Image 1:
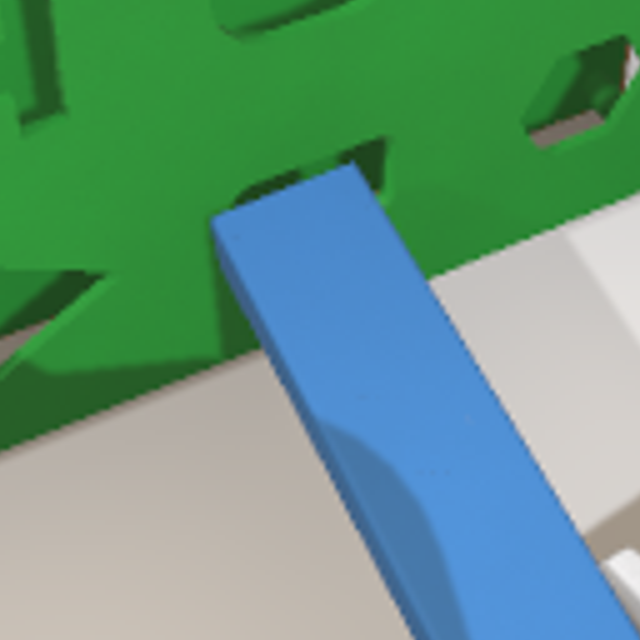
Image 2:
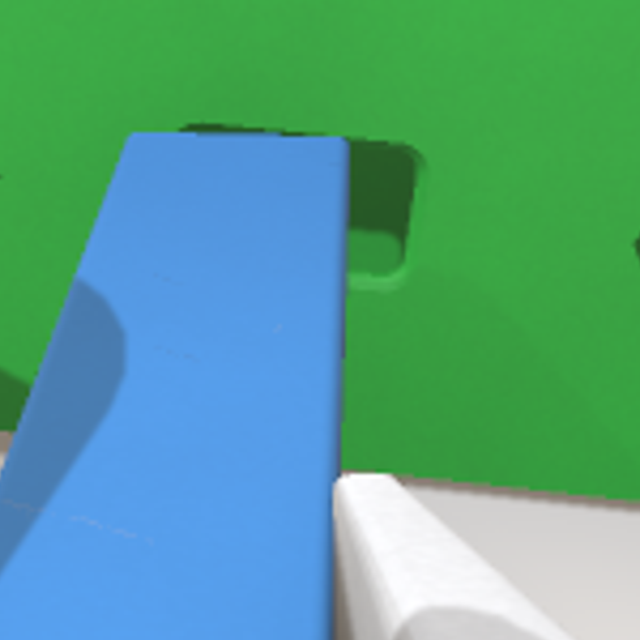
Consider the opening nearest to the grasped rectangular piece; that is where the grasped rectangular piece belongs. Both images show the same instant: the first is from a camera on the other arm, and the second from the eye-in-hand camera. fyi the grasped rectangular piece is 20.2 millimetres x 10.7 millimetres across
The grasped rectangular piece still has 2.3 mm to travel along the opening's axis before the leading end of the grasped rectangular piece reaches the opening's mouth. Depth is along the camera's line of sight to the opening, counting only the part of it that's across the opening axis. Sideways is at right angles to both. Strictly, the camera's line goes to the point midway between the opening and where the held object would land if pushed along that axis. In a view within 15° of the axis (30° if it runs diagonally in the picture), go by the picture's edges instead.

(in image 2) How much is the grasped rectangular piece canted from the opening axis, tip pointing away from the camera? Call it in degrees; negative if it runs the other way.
0.7

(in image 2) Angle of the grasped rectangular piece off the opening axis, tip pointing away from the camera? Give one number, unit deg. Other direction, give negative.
0.7

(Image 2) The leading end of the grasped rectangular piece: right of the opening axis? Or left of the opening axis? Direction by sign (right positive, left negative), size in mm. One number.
-4.9

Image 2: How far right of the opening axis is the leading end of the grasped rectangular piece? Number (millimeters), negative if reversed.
-4.9

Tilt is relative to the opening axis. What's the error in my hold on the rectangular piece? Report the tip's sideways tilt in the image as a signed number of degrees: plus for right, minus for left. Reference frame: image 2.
4.4°

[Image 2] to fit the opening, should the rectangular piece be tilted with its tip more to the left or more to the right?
left

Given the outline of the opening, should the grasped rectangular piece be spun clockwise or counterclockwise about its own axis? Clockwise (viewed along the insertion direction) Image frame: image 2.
Clockwise

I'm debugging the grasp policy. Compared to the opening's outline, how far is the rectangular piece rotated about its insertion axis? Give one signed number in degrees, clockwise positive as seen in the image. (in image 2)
-6.2°

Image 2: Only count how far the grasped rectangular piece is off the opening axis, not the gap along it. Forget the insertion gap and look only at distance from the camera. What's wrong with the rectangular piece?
Too close to the camera.

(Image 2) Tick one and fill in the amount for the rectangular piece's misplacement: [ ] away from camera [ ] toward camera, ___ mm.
Toward camera, 3.0 mm
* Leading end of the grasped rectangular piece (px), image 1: [286, 214]
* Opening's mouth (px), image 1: [315, 200]
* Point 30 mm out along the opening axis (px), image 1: [429, 359]
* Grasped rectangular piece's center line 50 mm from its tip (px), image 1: [455, 514]
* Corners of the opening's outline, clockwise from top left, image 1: [237, 195], [390, 138], [388, 204], [241, 261]
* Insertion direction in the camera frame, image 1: [-0.43, -0.65, 0.63]
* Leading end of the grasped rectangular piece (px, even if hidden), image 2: [237, 188]
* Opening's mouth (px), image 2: [292, 207]
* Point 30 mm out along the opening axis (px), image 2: [307, 347]
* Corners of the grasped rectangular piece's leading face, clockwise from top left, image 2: [132, 135], [344, 140], [343, 242], [133, 235]
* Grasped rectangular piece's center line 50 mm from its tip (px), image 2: [187, 446]
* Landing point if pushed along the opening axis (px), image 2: [237, 180]
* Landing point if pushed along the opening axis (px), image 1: [278, 203]
